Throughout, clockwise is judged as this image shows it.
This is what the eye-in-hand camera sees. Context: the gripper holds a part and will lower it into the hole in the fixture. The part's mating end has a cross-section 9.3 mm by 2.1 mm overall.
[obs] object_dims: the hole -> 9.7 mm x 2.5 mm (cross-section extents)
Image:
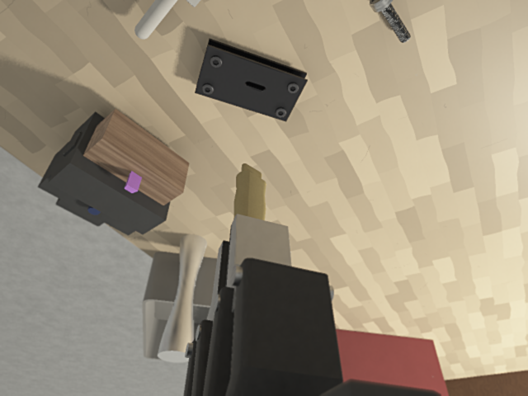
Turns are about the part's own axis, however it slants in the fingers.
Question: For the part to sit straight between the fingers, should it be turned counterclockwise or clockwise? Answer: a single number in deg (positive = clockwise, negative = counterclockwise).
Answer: -19.6
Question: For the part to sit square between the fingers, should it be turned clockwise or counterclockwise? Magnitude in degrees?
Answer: 19.6° counterclockwise
